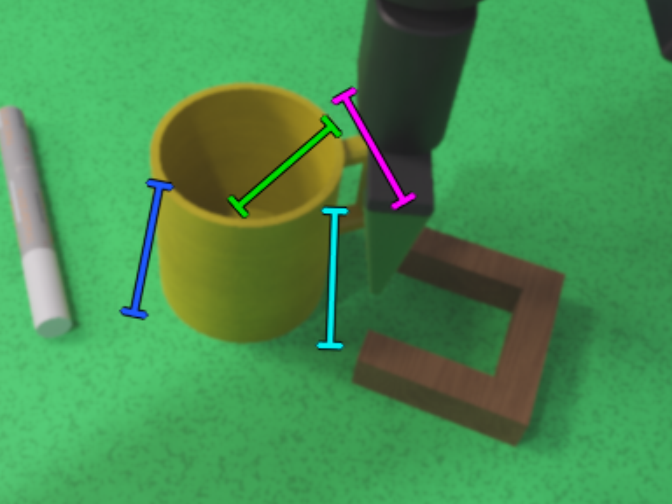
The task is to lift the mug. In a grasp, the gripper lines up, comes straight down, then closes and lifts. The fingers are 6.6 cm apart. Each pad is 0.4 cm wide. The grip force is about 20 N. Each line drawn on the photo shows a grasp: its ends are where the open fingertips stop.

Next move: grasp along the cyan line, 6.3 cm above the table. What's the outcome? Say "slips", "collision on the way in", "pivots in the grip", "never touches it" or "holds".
collision on the way in
